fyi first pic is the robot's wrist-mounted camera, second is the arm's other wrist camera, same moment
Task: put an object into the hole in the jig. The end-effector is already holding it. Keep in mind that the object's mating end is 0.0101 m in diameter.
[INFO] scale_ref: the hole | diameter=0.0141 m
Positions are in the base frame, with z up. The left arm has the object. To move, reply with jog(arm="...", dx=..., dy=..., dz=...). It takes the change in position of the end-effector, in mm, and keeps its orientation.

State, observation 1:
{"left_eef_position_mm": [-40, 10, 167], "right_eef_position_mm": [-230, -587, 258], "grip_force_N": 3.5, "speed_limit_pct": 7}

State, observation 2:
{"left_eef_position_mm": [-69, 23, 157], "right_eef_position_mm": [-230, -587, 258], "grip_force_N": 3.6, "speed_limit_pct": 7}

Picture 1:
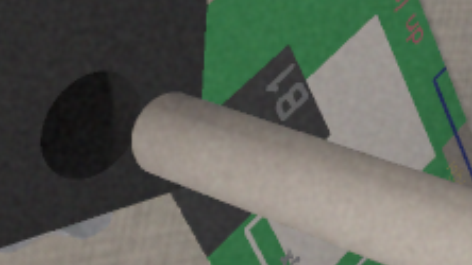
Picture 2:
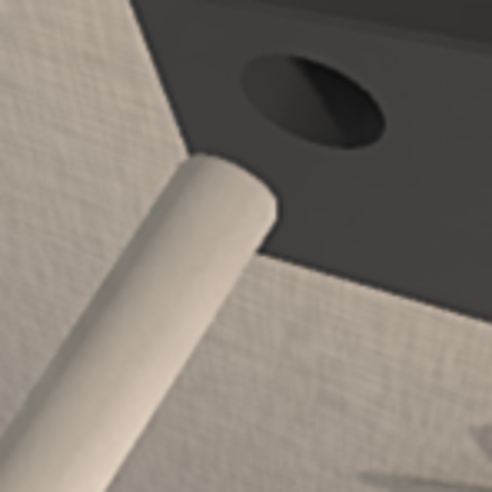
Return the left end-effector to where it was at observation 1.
jog(arm="left", dx=29, dy=-13, dz=10)
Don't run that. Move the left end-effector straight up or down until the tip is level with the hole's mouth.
jog(arm="left", dx=0, dy=0, dz=-10)
